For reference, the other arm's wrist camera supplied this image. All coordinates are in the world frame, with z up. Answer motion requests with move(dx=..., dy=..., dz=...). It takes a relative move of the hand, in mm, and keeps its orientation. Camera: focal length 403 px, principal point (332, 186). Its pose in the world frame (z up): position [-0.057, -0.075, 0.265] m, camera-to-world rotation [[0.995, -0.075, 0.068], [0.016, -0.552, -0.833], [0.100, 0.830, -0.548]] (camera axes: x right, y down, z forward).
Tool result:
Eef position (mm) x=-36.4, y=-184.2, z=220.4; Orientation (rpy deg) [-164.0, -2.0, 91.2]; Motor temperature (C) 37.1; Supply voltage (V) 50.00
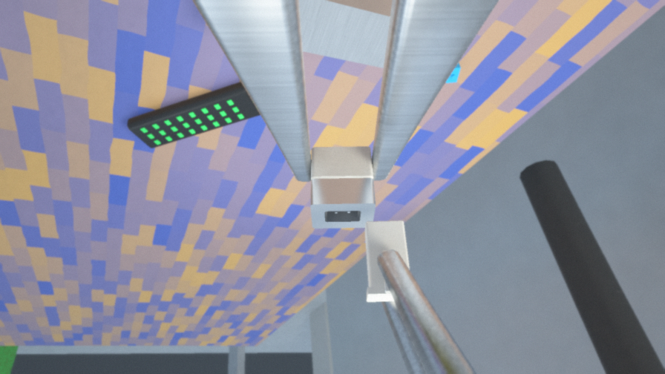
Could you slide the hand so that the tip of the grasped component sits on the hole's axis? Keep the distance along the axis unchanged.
move(dx=-12.1, dy=-6.9, dz=-0.9)

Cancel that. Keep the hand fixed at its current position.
move(dx=0.0, dy=0.0, dz=0.0)
